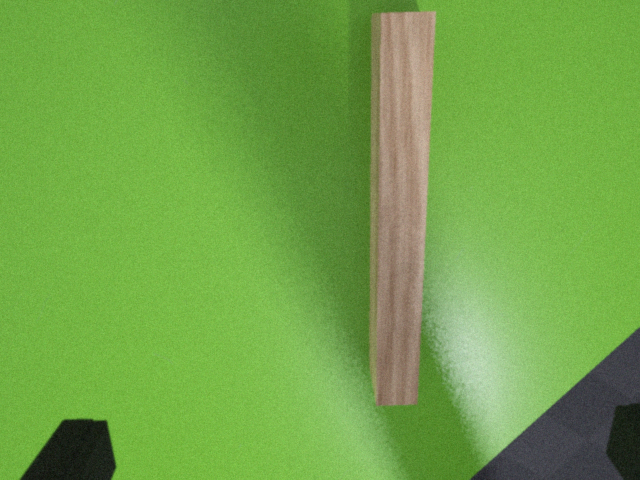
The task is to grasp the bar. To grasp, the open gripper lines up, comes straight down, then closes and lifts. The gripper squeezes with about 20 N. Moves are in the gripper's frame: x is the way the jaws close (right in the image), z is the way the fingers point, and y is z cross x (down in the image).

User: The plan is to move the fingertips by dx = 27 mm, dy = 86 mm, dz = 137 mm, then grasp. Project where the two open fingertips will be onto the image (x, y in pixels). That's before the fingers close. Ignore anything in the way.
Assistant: (300, 376) and (484, 371)

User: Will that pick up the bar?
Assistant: Yes.
